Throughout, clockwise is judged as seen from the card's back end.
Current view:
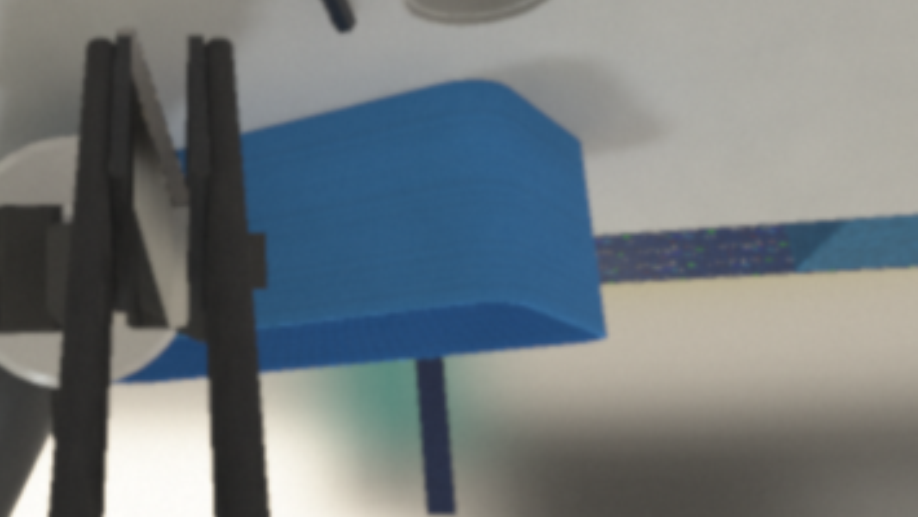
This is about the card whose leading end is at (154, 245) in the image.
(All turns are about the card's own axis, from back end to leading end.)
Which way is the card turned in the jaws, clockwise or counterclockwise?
Counterclockwise

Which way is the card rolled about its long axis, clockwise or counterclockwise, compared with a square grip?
Counterclockwise
